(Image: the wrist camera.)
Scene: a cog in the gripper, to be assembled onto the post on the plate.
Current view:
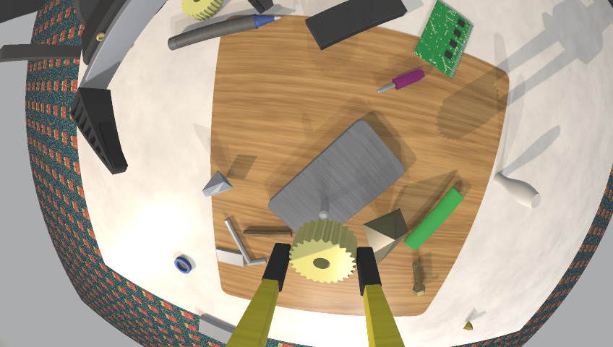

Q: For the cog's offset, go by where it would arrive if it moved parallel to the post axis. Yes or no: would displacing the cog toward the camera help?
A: No
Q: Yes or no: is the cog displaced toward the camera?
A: Yes
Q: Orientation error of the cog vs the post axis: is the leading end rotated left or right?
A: Right
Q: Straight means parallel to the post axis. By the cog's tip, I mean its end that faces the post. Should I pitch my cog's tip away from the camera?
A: Yes.
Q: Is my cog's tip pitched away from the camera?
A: No.
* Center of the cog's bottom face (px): (326, 242)
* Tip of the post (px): (323, 215)
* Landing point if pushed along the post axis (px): (327, 210)
